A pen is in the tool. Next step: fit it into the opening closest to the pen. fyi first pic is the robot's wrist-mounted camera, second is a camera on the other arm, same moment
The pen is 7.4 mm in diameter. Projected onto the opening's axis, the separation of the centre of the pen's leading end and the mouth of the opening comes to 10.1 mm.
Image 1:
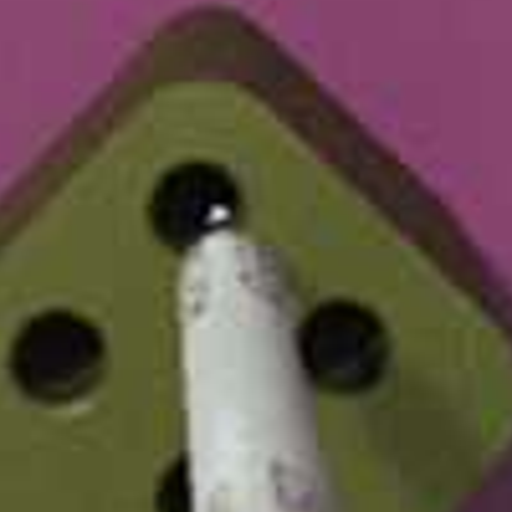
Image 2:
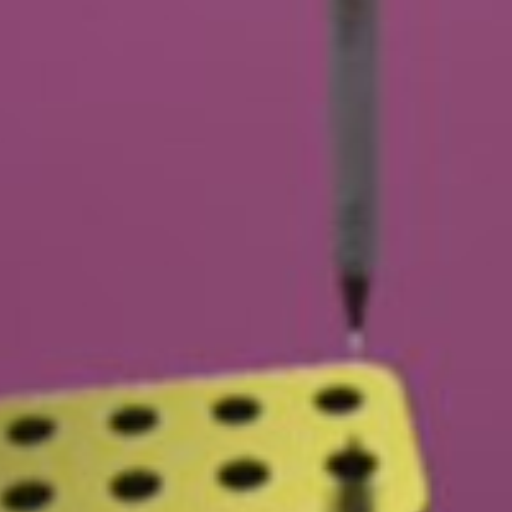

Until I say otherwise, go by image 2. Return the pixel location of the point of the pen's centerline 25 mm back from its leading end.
[354, 224]
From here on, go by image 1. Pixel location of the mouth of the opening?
[197, 212]
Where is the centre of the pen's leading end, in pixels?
[219, 213]
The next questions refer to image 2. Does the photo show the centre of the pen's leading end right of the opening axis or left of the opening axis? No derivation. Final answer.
Right
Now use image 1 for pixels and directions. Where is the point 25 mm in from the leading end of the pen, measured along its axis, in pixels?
[234, 318]
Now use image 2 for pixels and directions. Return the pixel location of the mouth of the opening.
[338, 400]
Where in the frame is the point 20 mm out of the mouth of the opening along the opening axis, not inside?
[335, 301]
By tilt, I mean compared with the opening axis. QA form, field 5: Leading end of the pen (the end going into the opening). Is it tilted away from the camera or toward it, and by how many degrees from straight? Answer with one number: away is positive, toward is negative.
3.8°
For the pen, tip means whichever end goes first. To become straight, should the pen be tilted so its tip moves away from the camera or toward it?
It should be tilted so its tip moves toward the camera.
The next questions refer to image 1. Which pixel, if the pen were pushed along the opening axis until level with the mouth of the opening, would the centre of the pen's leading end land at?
[220, 183]
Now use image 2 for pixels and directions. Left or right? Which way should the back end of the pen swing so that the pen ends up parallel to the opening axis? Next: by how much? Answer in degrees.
0.8° left
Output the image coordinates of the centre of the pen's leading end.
[355, 349]
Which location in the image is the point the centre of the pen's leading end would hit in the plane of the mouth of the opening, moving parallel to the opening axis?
[356, 397]
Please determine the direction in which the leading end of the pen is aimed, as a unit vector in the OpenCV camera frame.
[0.06, 0.72, 0.69]
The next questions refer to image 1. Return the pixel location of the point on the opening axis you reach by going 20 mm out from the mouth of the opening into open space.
[192, 278]
